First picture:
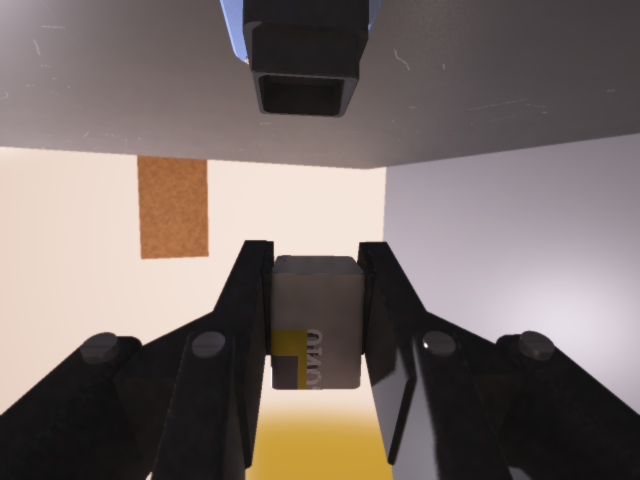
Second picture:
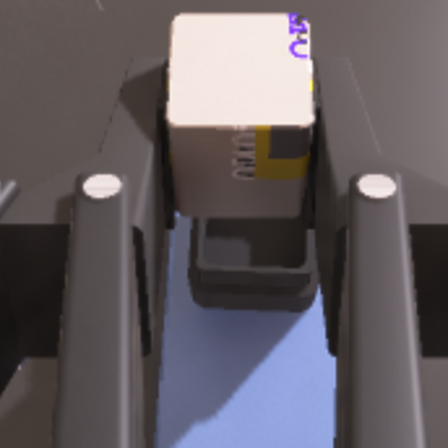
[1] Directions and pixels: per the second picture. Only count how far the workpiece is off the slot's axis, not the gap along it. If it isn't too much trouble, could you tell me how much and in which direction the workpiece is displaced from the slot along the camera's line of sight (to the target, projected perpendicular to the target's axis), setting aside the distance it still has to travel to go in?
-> 4.6 mm toward the camera

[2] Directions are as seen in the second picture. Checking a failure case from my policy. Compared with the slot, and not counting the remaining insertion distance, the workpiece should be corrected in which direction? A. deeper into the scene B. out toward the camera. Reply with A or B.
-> A

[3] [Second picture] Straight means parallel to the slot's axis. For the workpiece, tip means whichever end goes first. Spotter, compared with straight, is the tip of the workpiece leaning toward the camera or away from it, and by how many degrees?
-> Toward the camera, 10°

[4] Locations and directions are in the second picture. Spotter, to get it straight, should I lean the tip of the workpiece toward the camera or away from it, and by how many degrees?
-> Away from the camera, 10°

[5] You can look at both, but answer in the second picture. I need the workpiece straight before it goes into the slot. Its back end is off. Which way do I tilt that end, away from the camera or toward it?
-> Toward the camera.

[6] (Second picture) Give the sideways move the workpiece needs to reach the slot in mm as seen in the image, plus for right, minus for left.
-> +3.4 mm
